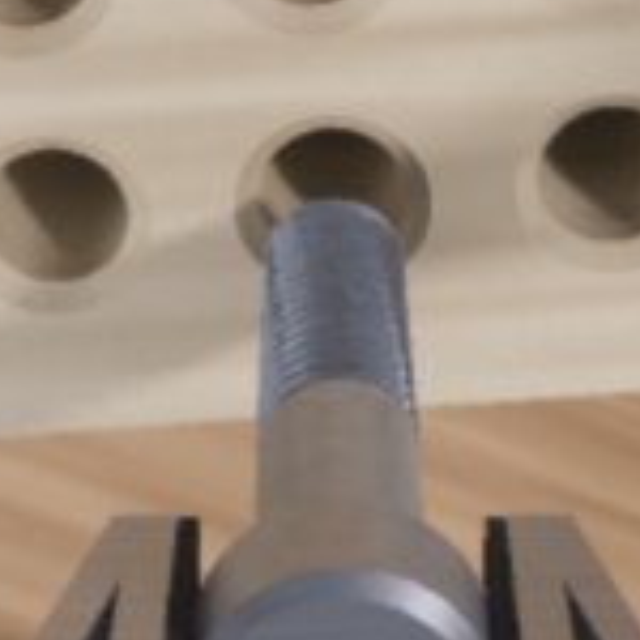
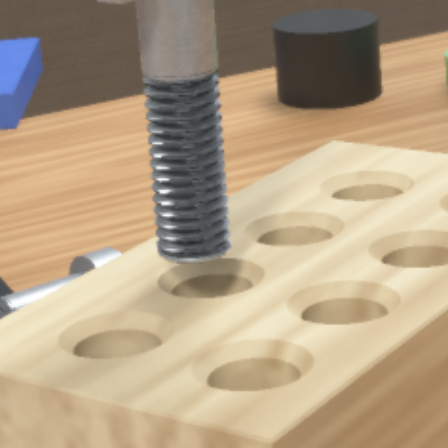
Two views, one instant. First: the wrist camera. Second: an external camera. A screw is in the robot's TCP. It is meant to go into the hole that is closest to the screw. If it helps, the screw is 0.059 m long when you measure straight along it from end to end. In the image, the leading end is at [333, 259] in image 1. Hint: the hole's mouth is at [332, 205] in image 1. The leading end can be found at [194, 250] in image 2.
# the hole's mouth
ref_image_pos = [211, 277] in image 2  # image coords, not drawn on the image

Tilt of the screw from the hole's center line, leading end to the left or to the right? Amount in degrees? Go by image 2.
left, 1°
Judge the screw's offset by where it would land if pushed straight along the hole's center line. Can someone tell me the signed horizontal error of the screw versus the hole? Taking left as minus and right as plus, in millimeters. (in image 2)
-2 mm
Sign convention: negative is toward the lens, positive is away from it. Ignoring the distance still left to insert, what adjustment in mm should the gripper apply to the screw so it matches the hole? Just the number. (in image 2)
-2
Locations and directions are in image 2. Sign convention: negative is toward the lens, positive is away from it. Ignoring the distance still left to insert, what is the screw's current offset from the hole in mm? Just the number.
2
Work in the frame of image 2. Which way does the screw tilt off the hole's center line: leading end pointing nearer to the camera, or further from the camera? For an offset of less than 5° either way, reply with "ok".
ok
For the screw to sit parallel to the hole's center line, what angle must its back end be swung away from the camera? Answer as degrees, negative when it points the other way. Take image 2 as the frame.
2
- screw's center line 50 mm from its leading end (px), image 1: [341, 623]
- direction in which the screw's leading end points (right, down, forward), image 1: [-0.01, -0.28, 0.96]
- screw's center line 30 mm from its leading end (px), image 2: [179, 67]
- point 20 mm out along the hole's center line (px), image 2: [200, 156]
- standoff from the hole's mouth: 4 mm
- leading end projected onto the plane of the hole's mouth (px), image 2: [196, 274]
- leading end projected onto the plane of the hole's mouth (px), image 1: [333, 237]
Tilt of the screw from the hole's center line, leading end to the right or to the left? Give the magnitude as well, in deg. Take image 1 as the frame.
left, 1°
